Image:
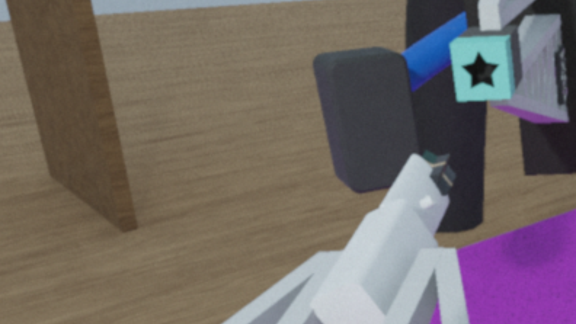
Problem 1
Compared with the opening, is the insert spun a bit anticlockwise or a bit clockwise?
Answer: anticlockwise

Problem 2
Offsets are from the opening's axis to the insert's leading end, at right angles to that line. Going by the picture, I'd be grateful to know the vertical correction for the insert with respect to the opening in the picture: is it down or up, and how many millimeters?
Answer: Up, 13.1 mm

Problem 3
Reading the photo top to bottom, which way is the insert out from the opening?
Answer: Toward the bottom

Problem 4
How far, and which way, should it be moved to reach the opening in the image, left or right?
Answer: 5.8 mm right

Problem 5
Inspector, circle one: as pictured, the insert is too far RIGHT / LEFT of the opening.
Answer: Left

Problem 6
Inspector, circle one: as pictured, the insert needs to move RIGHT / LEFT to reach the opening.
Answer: Right

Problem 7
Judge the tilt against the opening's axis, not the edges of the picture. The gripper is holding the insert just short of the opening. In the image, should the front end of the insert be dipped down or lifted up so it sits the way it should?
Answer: down

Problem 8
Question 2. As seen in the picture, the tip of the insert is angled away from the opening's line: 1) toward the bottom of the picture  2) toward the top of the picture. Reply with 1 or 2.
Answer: 2

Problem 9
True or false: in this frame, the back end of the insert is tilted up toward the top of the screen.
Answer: False
